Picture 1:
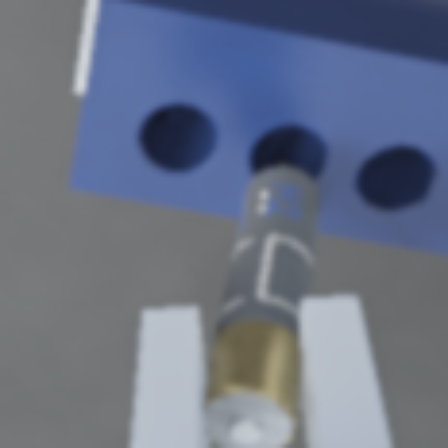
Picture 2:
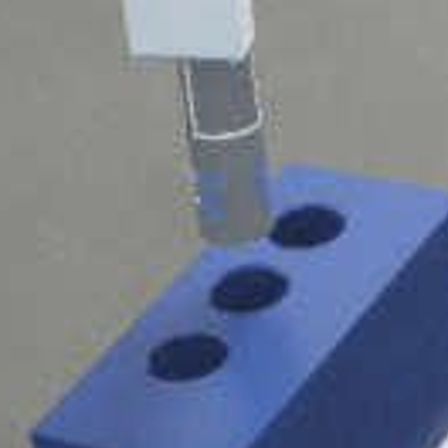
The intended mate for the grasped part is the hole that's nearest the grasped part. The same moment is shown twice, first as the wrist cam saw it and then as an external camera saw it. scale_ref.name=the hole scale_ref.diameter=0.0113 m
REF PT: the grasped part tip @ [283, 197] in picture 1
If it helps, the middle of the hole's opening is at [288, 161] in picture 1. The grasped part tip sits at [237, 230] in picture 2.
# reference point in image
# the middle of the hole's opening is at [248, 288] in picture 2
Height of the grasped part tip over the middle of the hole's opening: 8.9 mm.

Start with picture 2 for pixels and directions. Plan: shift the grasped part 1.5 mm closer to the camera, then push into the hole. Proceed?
No. Tilt the grasped part's back end 3 degrees left and 9 degrees closer to the camera, pivoting on its leading end. Then make that move, and guide it straight in.

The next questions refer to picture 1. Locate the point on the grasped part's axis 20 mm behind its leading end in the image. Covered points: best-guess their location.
[268, 286]

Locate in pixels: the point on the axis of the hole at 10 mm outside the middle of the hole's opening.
[293, 197]

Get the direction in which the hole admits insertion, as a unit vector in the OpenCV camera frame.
[0.03, -0.66, 0.75]

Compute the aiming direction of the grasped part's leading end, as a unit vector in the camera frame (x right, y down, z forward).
[0.19, -0.67, 0.72]

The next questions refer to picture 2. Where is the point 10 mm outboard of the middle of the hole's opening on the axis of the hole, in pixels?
[237, 230]

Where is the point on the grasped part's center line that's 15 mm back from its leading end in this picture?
[225, 133]

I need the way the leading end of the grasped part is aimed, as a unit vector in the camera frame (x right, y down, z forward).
[0.06, 0.92, 0.38]

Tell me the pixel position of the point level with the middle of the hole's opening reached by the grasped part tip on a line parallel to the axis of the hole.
[246, 282]

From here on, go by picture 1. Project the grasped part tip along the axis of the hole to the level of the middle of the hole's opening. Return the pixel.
[278, 165]
